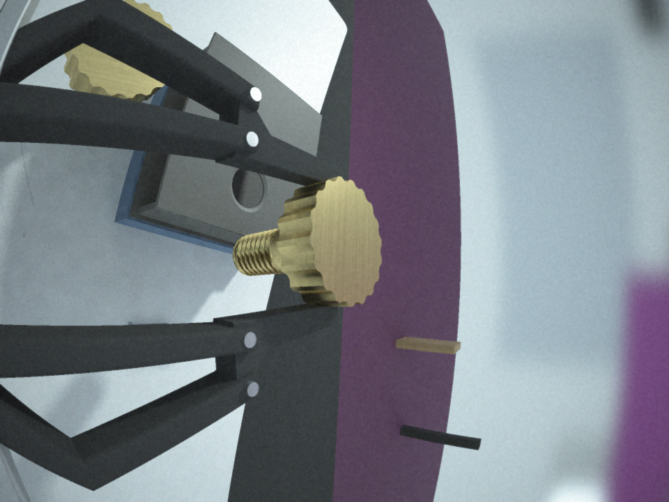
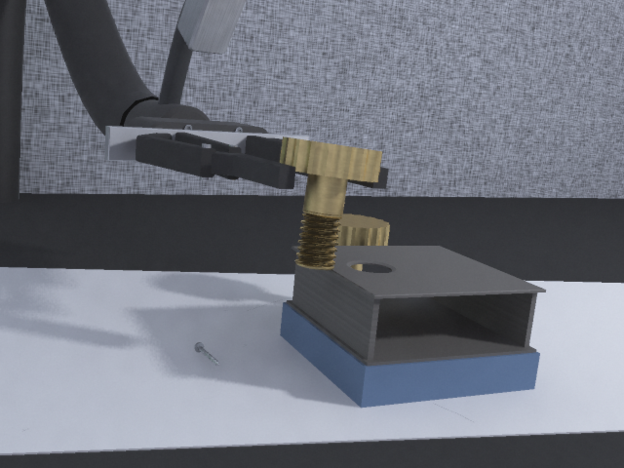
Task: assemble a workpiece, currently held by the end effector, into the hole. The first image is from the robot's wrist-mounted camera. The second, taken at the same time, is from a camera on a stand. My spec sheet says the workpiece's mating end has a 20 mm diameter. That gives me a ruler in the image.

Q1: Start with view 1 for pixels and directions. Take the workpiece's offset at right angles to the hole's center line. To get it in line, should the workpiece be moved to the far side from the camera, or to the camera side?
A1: To the far side from the camera, 8.2 mm.
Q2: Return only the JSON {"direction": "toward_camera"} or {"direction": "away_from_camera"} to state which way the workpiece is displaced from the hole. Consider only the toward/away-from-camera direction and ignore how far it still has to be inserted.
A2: {"direction": "toward_camera"}
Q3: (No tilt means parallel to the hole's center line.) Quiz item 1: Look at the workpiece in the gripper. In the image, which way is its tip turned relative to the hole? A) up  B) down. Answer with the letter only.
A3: B
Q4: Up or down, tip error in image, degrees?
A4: Down 5.0°
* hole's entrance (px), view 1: (249, 187)
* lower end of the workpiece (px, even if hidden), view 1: (247, 255)
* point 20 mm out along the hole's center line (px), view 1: (278, 180)
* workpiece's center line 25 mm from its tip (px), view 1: (284, 250)
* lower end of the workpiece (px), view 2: (314, 266)
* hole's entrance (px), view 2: (371, 266)
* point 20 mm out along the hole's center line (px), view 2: (375, 228)
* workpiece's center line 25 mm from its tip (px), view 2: (322, 215)
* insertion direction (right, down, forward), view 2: [-0.10, 0.98, 0.20]
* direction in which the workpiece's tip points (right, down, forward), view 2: [-0.15, 0.98, 0.12]
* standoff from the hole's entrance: 1.9 mm
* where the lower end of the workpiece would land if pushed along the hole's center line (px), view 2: (314, 269)
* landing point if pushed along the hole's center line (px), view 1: (245, 255)
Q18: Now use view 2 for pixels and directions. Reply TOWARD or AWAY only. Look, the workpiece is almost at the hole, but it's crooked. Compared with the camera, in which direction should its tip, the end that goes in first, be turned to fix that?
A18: AWAY
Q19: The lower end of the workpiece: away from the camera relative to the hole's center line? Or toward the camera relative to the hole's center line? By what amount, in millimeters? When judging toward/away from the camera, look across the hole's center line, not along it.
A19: 20.0 mm toward
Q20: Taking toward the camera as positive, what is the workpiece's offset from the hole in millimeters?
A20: 20.0 mm
